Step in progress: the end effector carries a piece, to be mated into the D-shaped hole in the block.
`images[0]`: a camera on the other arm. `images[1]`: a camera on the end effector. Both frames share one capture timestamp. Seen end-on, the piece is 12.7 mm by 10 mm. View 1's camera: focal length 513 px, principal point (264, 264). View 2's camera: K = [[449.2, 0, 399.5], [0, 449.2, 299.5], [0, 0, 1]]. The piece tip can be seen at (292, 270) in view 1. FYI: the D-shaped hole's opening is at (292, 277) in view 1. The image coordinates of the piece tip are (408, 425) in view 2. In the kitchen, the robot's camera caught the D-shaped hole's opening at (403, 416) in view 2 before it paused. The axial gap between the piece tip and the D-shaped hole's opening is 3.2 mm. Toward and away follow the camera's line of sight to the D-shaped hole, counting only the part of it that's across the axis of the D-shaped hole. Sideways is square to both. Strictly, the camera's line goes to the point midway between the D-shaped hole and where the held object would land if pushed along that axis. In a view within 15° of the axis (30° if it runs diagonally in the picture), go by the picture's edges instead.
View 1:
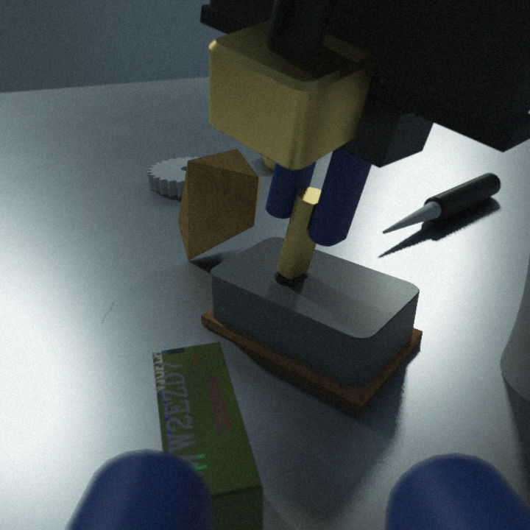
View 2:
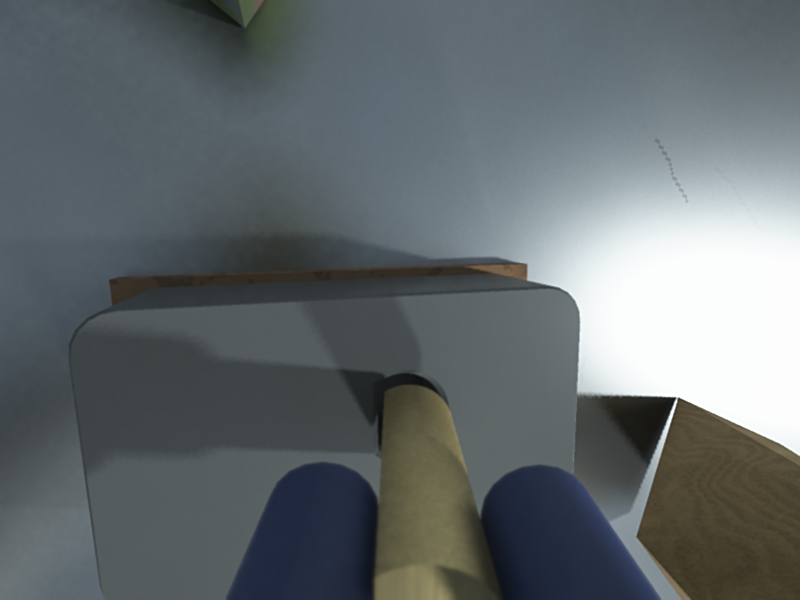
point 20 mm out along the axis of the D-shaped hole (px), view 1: (294, 231)
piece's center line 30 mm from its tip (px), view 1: (312, 203)
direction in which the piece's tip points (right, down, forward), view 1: [-0.20, 0.80, 0.57]
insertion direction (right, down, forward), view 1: [0.00, 0.88, 0.48]
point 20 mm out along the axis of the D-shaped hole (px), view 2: (447, 489)
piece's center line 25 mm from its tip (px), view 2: (417, 556)
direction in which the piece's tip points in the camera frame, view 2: [-0.01, -0.20, 0.98]
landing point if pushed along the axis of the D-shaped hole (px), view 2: (403, 416)
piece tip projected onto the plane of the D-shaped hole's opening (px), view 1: (292, 277)
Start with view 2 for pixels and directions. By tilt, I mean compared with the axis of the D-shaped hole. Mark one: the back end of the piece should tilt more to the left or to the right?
right
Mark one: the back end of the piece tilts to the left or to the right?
left
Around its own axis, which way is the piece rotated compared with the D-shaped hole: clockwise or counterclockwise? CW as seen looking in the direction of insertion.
clockwise
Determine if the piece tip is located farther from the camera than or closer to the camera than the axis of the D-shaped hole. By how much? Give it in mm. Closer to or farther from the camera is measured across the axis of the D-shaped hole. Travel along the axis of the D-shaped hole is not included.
farther, 0.1 mm
